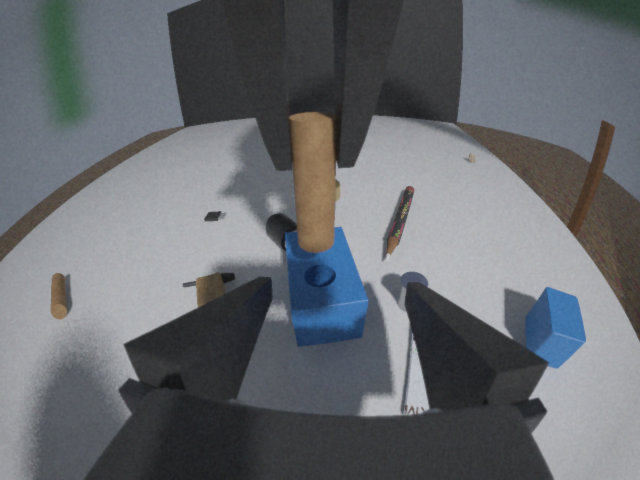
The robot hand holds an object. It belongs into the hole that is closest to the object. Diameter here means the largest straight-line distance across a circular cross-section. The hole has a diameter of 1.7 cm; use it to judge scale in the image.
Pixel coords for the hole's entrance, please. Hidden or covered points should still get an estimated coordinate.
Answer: [319, 275]
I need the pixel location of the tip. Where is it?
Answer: [316, 240]
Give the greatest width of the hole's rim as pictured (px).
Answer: 32
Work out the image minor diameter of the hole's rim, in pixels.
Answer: 22
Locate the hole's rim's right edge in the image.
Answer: [336, 274]
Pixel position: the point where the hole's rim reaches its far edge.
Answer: [319, 264]
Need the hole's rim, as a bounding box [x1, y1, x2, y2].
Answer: [303, 264, 336, 287]
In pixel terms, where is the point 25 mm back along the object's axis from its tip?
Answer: [314, 192]
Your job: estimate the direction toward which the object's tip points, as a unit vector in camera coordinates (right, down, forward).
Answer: [0.03, 0.77, 0.64]
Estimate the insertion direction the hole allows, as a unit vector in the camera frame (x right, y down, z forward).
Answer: [0.05, 0.79, 0.61]
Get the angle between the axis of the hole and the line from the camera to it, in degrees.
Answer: 45
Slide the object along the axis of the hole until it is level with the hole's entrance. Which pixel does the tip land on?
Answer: [318, 278]
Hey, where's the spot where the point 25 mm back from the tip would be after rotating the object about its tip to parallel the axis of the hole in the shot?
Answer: [313, 192]
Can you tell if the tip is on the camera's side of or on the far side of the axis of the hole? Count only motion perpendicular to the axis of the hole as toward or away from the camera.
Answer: camera's side
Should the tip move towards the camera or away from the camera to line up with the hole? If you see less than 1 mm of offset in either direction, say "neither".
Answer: away
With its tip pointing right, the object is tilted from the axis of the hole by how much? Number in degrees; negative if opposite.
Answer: -1
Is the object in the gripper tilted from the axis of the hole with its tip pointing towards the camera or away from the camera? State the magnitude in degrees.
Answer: 2° away
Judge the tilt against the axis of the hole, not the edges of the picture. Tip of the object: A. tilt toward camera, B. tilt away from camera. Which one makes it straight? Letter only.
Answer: A
